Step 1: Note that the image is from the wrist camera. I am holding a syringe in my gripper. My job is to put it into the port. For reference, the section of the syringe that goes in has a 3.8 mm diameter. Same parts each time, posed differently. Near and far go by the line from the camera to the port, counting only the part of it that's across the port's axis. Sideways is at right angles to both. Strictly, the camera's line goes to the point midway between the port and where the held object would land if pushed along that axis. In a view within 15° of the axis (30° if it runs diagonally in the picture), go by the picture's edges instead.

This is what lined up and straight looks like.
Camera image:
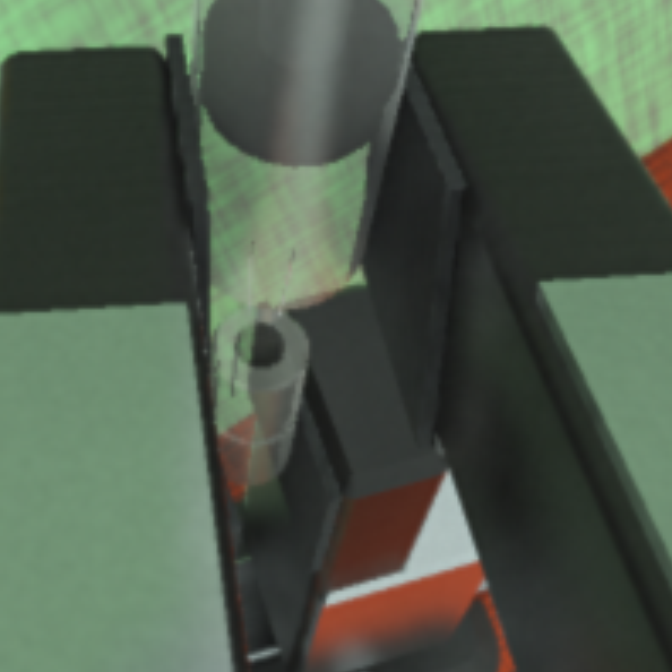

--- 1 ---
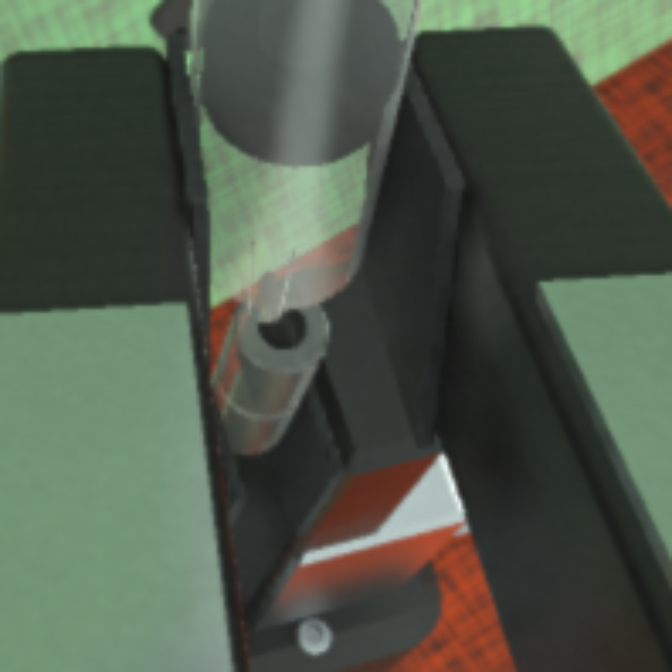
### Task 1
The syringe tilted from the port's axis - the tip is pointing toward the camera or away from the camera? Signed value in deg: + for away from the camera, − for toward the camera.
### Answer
-1.7

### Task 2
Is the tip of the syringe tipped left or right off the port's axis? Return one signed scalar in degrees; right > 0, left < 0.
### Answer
6.7

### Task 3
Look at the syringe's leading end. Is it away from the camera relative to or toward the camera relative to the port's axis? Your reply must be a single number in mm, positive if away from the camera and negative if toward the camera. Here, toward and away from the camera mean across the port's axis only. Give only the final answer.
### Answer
-1.9
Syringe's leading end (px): (265, 307)
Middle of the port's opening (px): (282, 326)

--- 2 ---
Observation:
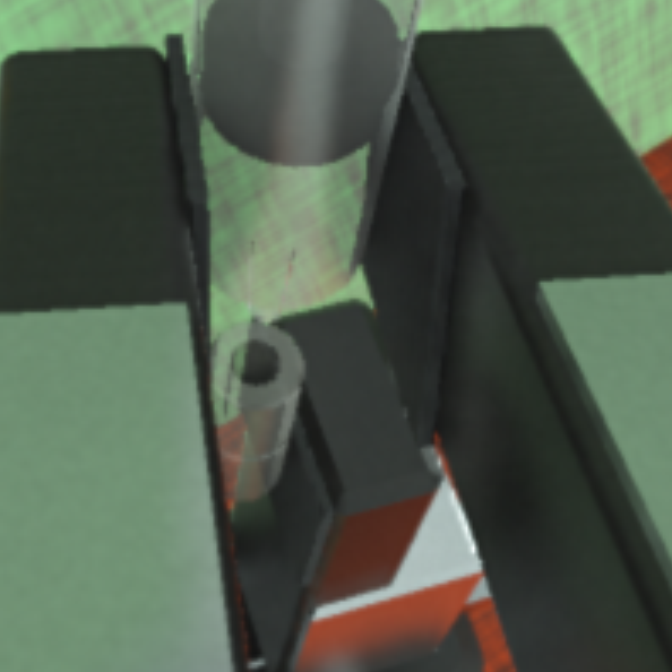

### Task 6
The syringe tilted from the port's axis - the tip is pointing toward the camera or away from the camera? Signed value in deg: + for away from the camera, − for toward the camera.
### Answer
0.3

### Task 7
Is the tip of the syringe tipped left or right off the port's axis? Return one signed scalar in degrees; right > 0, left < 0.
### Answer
1.0

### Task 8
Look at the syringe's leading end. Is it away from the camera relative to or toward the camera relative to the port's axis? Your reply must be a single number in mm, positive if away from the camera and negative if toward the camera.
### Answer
1.3
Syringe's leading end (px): (265, 307)
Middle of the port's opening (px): (255, 362)

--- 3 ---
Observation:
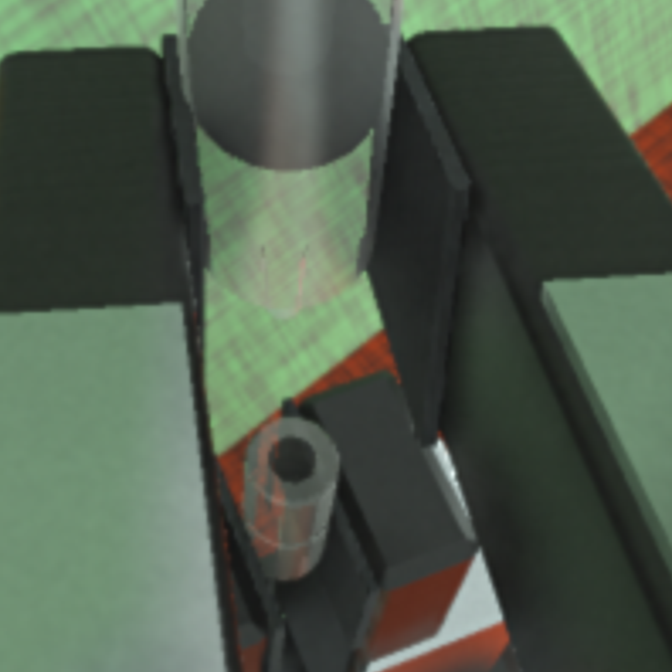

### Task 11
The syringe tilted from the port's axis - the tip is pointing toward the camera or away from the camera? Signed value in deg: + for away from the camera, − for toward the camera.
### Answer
0.5

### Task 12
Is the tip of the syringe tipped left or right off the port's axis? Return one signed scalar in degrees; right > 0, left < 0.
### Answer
2.0

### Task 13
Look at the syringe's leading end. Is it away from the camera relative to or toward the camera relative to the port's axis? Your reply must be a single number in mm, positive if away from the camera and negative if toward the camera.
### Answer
6.7
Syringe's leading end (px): (283, 304)
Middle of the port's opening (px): (292, 459)

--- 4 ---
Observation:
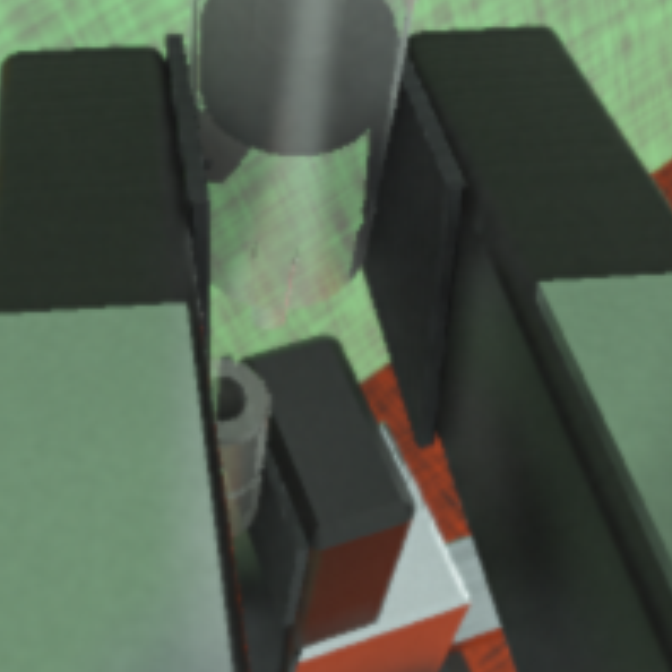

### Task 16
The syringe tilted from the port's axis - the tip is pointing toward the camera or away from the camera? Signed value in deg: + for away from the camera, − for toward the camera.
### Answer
0.2

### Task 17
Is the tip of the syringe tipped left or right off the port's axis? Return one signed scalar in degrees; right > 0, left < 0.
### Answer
0.3

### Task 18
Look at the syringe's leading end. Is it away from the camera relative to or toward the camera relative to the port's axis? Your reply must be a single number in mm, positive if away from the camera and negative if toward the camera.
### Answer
2.4
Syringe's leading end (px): (268, 315)
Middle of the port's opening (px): (221, 398)

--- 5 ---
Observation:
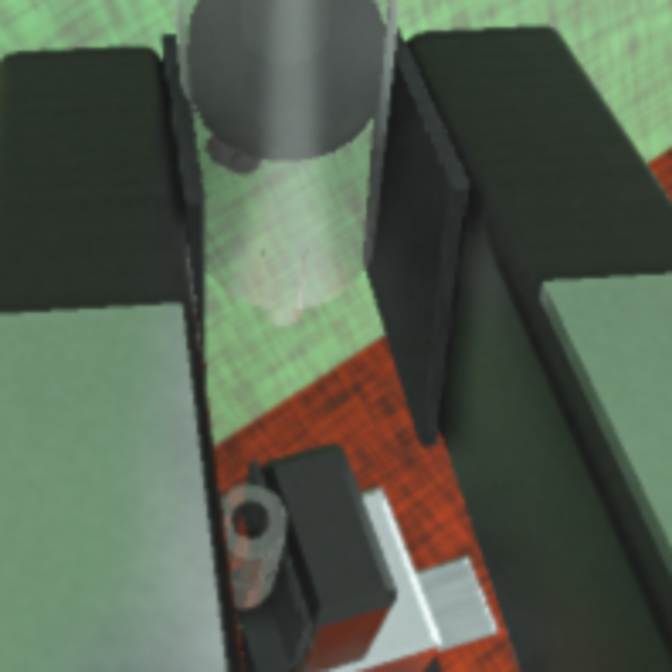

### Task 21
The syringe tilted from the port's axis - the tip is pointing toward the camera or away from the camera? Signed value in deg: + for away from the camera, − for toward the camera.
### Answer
-2.6

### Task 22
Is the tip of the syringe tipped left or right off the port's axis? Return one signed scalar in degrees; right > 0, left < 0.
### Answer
4.9

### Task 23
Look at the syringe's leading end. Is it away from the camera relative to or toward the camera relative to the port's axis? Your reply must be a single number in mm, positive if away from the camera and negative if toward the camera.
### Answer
0.2
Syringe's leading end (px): (283, 311)
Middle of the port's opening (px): (250, 519)

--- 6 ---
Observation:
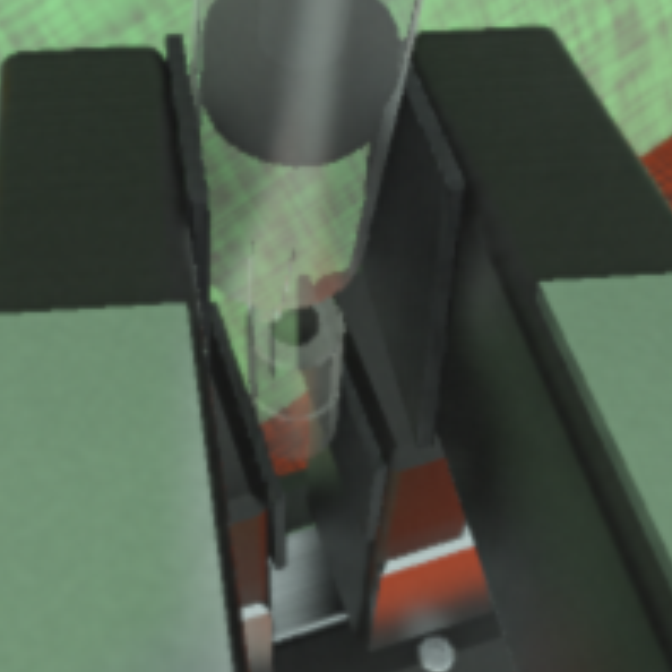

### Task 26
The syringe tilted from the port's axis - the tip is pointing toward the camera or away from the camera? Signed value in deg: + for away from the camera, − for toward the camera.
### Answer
-1.9

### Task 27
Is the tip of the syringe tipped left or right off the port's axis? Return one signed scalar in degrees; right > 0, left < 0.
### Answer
-4.5

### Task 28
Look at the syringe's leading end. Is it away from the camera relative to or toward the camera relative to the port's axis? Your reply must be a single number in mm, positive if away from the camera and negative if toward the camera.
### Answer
-1.5
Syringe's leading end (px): (265, 307)
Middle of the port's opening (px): (294, 322)

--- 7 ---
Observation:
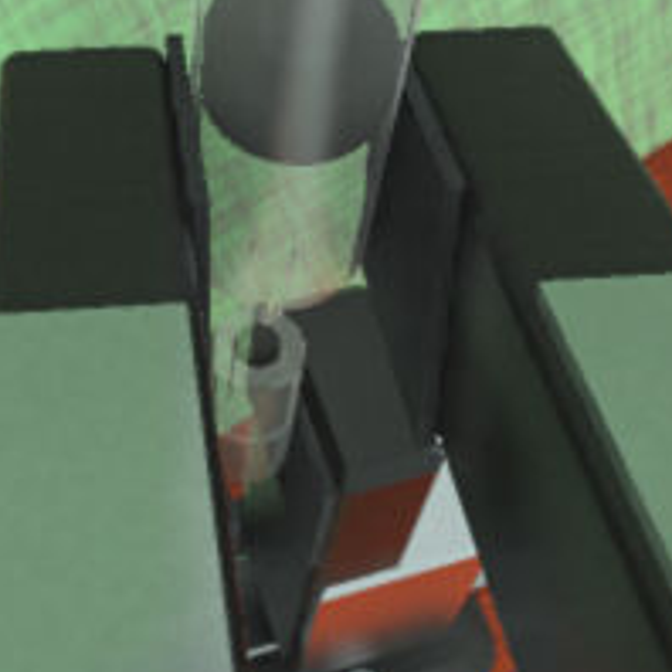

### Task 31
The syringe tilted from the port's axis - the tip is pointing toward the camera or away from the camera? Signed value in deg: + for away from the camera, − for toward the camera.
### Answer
-0.2

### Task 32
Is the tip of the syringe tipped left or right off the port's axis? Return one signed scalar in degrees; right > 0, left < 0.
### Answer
0.1

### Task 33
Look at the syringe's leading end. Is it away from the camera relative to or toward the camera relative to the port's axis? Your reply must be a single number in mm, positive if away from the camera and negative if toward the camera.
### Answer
-1.7
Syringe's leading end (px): (265, 309)
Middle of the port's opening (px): (257, 345)
